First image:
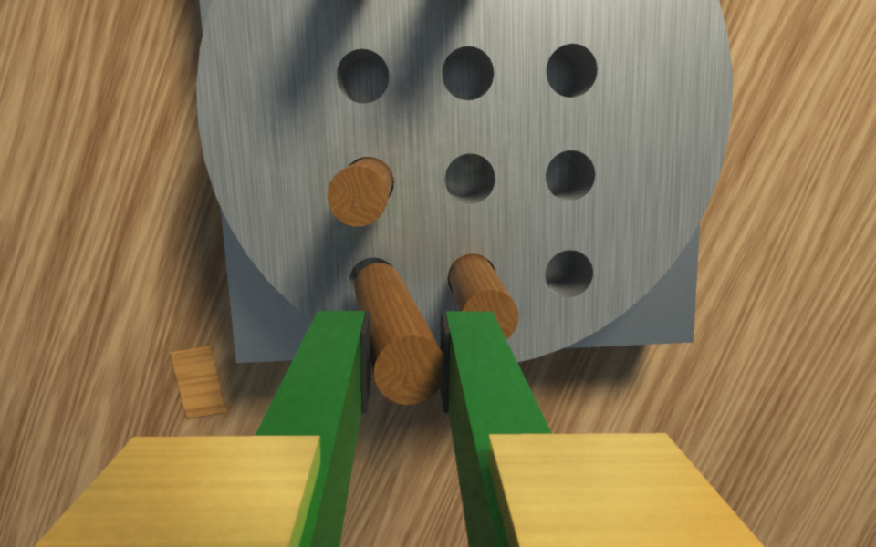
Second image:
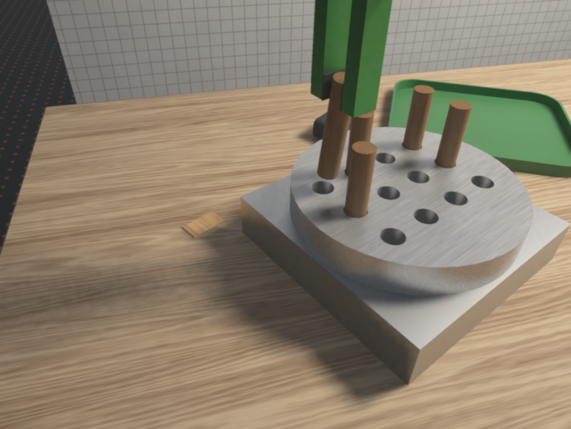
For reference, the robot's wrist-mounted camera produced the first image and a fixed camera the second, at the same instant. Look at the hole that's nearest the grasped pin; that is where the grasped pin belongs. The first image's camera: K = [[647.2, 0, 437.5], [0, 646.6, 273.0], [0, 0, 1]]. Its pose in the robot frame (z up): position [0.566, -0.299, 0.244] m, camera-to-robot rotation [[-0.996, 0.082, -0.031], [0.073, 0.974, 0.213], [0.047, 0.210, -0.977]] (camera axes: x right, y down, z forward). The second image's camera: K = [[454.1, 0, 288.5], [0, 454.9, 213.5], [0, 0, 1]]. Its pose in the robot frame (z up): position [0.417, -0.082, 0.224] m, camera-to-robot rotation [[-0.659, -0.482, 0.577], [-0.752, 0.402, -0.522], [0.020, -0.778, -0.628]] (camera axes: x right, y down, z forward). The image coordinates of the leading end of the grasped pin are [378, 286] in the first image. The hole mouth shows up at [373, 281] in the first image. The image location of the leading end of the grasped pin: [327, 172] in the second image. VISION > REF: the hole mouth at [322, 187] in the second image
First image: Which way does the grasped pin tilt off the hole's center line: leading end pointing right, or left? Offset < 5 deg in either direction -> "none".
Left

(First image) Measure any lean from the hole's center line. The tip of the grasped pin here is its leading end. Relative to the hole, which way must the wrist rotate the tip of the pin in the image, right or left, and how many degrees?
Right, 7.6 degrees

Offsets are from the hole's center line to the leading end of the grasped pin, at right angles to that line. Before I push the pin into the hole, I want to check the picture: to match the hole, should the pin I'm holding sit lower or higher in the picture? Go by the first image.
lower

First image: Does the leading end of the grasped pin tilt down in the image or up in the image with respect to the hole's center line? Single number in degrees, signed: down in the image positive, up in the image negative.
-0.9
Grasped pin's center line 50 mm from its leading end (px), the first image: [400, 345]
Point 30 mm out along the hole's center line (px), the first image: [367, 308]
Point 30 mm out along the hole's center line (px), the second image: [326, 146]
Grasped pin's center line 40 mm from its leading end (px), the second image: [338, 118]
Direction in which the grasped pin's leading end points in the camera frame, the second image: [-0.09, 0.70, 0.71]
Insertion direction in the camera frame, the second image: [-0.02, 0.78, 0.63]
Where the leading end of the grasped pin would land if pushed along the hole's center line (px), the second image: [326, 188]
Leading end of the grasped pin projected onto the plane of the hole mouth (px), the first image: [380, 277]

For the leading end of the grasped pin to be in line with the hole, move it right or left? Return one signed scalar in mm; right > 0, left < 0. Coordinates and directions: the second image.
-2.3

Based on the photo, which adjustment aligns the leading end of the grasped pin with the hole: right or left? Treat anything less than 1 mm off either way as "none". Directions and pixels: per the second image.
Left
